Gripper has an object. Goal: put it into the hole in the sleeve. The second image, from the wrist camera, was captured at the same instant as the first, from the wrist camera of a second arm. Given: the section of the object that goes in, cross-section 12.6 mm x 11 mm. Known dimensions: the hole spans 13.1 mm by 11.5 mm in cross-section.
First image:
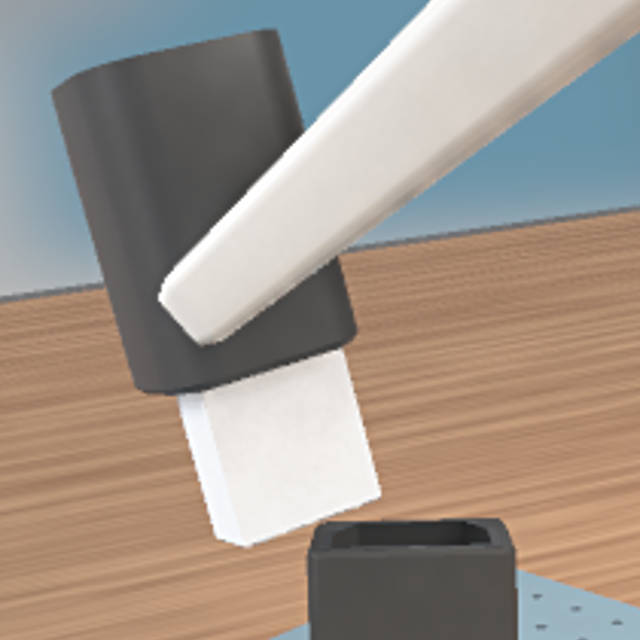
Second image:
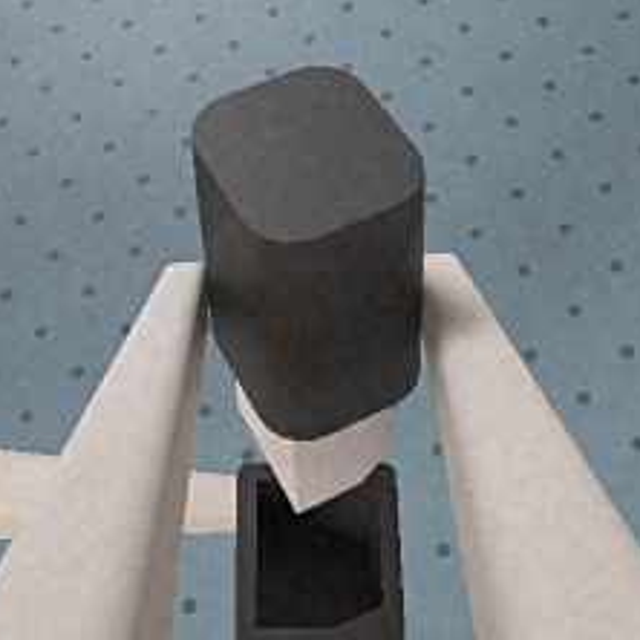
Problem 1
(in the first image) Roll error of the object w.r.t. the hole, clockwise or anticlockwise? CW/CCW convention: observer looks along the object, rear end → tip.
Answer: anticlockwise

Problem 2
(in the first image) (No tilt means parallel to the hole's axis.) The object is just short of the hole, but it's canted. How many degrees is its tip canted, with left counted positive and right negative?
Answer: -13°

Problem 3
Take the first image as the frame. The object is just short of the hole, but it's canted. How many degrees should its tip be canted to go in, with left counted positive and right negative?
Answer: +13°

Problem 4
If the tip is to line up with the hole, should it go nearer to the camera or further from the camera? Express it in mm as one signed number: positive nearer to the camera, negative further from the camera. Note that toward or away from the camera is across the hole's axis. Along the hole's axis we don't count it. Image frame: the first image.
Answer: +0.6

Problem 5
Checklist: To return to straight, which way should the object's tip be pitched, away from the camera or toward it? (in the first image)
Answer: The tip should be pitched 3° toward the camera.

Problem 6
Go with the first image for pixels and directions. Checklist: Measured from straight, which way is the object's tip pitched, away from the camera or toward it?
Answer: The tip is pitched 3° away from the camera.
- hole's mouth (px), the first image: (410, 534)
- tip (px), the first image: (289, 517)
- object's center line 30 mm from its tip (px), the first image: (193, 168)
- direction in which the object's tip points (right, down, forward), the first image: [0.25, 0.96, 0.15]
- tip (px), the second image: (318, 436)
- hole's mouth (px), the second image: (318, 552)
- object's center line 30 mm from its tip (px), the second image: (309, 223)
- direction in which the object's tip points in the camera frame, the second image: [0.05, 0.79, 0.61]
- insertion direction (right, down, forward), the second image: [-0.02, 0.63, 0.77]
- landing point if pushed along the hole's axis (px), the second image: (318, 442)
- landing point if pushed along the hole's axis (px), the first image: (290, 536)
